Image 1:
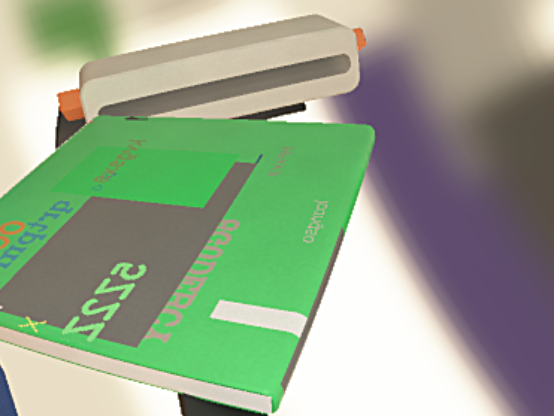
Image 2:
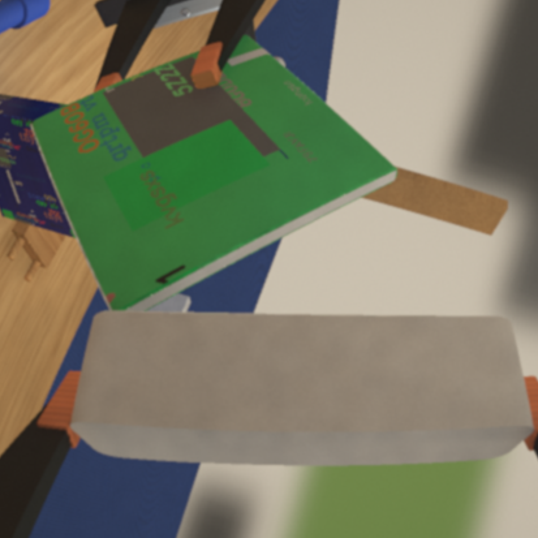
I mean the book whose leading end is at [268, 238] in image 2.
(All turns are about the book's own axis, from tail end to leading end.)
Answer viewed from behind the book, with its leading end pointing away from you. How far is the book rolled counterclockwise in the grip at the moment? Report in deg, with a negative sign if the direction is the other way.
18

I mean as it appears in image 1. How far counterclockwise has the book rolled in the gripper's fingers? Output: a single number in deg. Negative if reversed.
18
